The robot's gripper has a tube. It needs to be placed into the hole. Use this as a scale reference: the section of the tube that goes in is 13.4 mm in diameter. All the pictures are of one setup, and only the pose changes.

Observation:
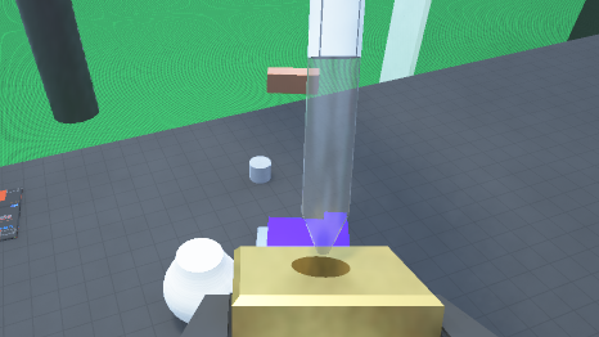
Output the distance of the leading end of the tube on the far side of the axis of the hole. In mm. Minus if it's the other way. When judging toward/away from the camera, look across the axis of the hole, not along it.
+7.0
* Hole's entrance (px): (320, 266)
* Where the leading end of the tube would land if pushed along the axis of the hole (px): (322, 257)

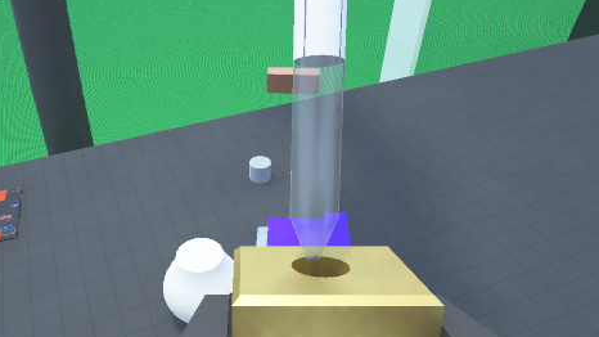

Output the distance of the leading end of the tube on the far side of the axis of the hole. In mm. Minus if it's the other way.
+0.3
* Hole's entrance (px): (320, 266)
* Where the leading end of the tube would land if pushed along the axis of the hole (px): (312, 265)

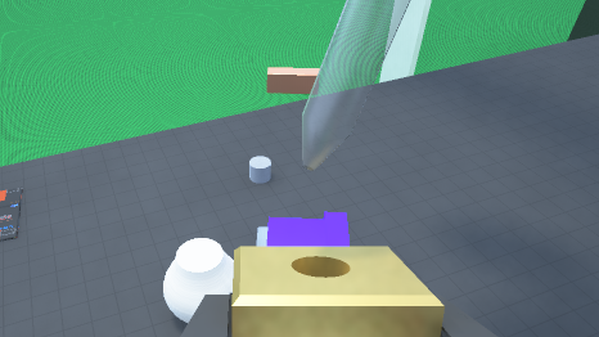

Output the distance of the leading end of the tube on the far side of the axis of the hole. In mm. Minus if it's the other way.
+0.6
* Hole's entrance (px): (320, 266)
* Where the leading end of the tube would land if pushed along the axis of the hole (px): (304, 264)

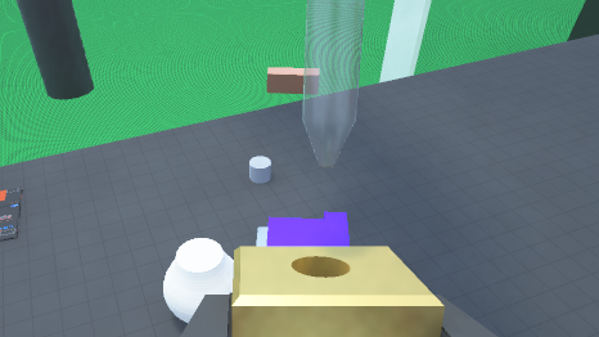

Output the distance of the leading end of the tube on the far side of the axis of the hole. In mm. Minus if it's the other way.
0.0
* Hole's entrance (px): (320, 266)
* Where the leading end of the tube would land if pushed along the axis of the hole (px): (320, 266)

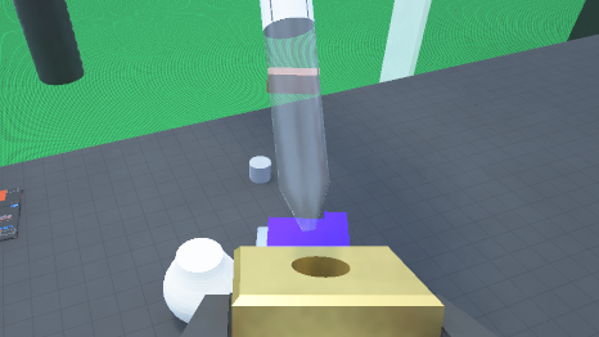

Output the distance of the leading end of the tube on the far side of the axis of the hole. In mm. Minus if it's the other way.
-3.0
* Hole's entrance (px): (320, 266)
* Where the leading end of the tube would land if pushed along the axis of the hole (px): (306, 269)

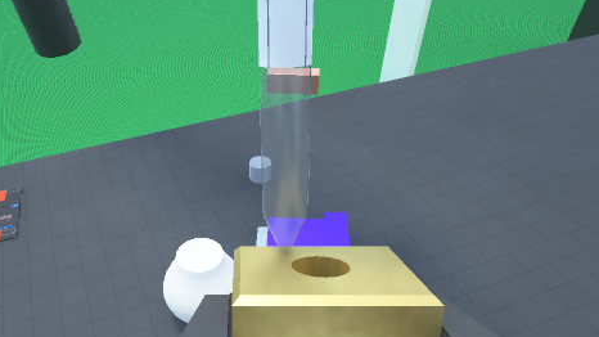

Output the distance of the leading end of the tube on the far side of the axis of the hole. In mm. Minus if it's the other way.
+12.2
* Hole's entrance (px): (320, 266)
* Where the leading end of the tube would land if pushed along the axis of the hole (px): (285, 250)

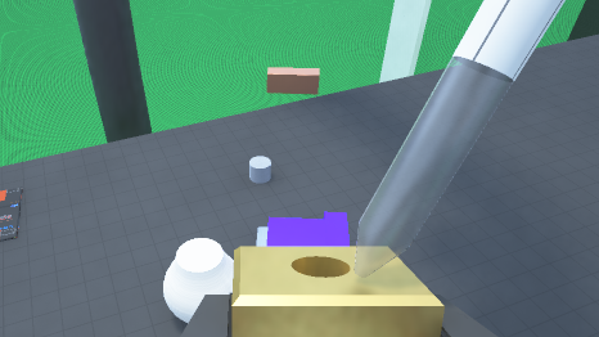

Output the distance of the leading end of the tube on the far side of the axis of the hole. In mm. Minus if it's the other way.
-9.2
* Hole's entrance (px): (320, 266)
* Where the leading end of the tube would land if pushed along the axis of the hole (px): (359, 282)

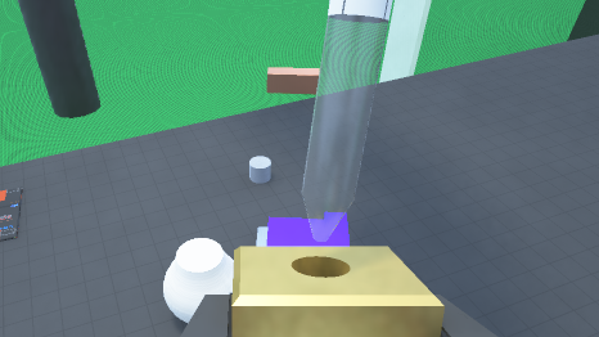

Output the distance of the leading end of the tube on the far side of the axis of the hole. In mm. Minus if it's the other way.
-4.3
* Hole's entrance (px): (320, 266)
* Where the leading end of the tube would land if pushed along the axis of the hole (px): (318, 271)
